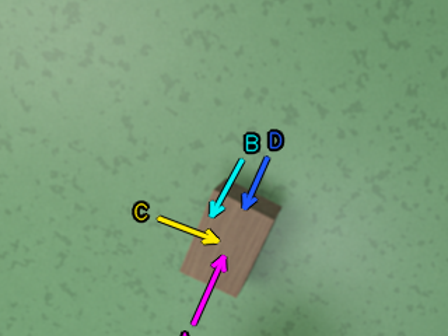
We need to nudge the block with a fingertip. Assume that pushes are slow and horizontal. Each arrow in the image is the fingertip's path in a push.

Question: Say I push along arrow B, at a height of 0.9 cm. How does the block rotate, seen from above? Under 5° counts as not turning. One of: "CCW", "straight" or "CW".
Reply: CCW
